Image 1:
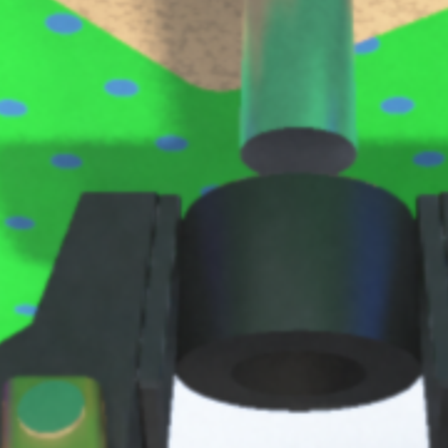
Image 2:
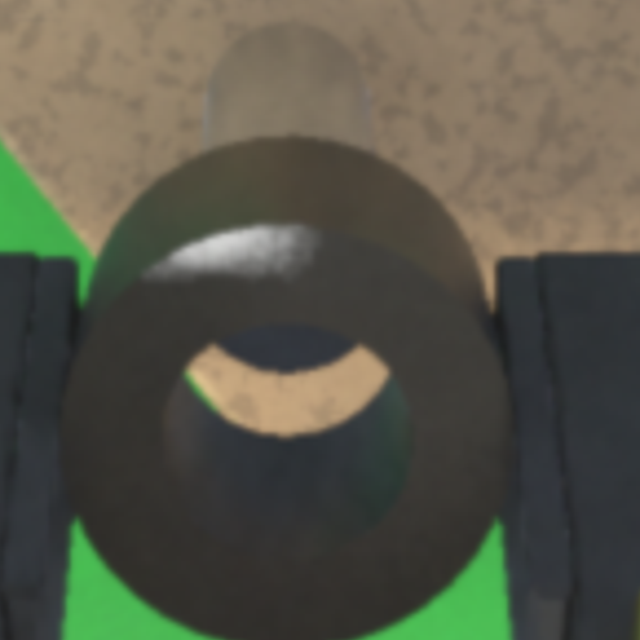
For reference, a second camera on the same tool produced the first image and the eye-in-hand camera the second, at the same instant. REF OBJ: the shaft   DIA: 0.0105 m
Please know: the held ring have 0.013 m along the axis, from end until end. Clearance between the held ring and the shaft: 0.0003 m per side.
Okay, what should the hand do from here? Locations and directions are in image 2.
It's lined up and straight, so push it straight on.
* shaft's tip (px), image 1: [298, 154]
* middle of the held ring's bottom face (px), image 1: [298, 222]
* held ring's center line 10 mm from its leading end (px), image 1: [298, 334]
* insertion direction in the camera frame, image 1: [0.00, -0.83, 0.56]
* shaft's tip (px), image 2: [287, 279]
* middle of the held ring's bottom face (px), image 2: [286, 328]
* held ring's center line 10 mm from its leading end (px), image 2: [286, 411]
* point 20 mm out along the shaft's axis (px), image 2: [287, 441]
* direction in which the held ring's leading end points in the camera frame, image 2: [0.00, -0.21, 0.98]
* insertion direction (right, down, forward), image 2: [0.00, -0.21, 0.98]
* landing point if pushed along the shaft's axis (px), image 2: [286, 281]
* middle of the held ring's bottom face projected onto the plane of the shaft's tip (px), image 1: [298, 154]
